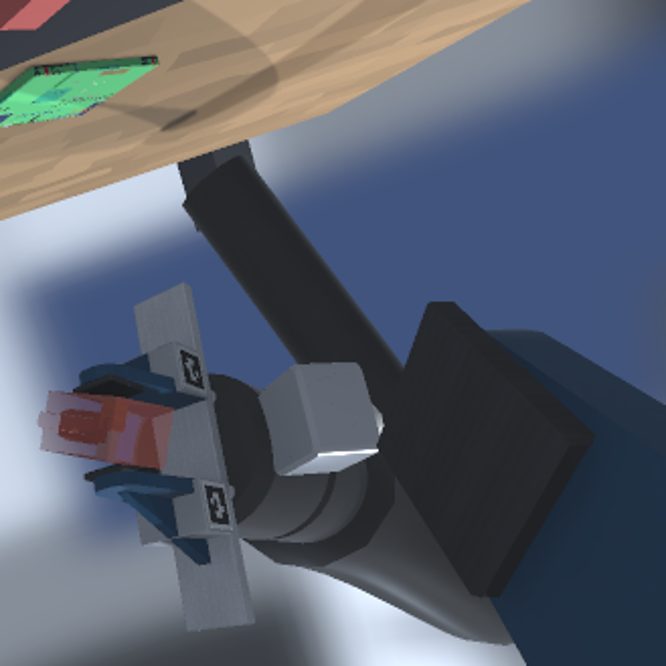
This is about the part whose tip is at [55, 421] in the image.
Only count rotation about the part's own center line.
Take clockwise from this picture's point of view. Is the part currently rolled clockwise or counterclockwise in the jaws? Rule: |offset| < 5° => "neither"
clockwise

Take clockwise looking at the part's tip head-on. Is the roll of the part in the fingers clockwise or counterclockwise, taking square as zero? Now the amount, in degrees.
clockwise, 23.0°

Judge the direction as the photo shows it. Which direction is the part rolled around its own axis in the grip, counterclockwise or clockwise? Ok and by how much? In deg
clockwise, 23.0°

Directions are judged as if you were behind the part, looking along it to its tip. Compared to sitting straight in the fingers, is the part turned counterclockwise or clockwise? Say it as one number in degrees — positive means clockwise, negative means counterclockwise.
-23.0
